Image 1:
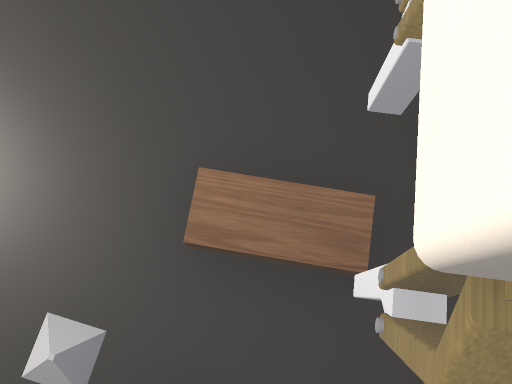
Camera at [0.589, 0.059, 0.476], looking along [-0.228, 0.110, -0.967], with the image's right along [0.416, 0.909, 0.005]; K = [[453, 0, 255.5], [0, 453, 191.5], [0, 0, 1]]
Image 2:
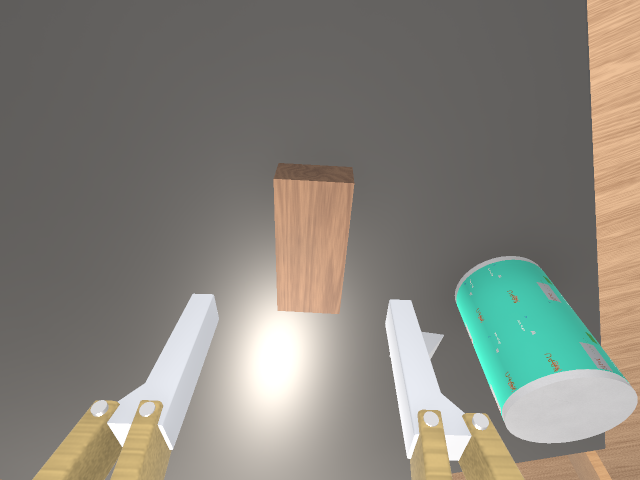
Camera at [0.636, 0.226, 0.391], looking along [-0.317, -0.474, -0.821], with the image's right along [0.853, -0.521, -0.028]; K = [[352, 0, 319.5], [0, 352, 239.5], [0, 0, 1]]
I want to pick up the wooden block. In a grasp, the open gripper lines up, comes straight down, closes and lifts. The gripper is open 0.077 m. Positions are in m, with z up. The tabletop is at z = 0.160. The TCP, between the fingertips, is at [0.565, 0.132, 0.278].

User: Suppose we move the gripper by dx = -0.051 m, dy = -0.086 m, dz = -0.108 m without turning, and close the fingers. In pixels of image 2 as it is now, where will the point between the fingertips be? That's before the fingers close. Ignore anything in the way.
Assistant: [315, 299]

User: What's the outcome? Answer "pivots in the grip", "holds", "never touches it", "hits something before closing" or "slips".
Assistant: holds
